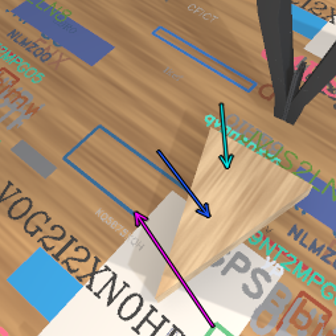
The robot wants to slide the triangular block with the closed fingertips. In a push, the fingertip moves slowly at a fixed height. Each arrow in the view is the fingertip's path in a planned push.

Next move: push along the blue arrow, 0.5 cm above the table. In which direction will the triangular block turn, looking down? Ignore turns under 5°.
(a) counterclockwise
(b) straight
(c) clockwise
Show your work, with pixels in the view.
The push goes from (158, 151) to (208, 215).
In the view, it goes mostly down.
The center of mass is at (228, 202).
The push's line passes left of the center of mass.
Pushing down, left of the center of mass, turns it counterclockwise.
Answer: a
